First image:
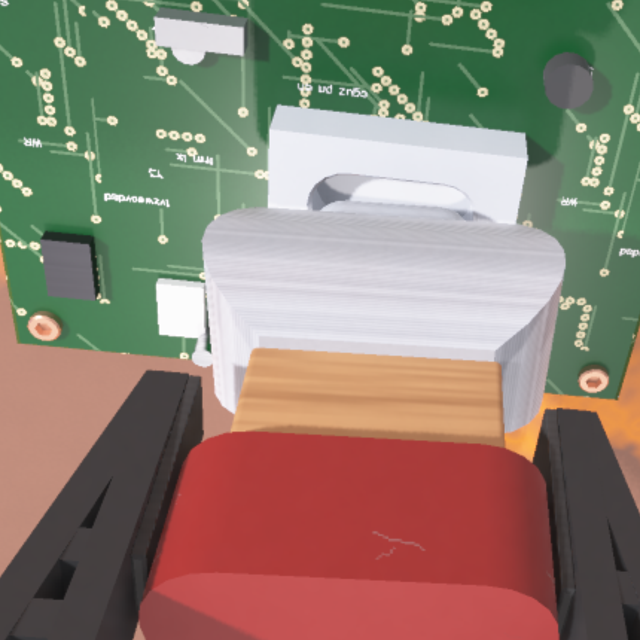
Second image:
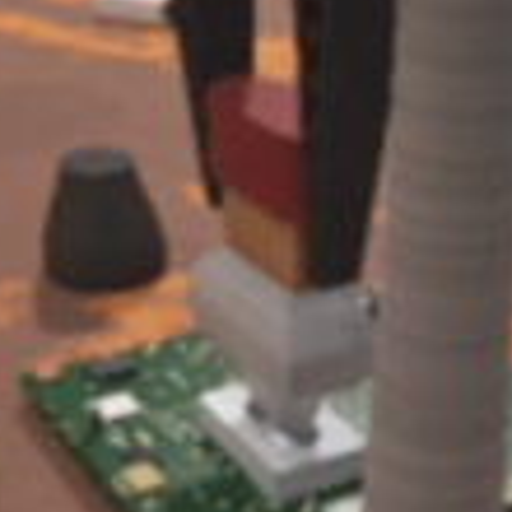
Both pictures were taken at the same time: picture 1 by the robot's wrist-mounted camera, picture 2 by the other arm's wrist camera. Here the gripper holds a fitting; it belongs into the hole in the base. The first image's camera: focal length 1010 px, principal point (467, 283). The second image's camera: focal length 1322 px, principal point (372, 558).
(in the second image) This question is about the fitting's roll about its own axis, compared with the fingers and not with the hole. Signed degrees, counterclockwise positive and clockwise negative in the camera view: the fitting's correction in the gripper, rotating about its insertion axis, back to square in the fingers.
-3°
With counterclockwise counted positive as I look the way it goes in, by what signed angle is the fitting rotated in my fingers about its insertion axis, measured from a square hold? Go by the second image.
3°
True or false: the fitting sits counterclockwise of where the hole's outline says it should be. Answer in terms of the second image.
True.
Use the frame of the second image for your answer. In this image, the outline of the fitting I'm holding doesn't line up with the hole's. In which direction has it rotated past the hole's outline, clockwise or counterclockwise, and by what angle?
Counterclockwise, 3°.
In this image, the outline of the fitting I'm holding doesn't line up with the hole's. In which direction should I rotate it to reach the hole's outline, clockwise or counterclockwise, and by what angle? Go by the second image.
Clockwise, 3°.
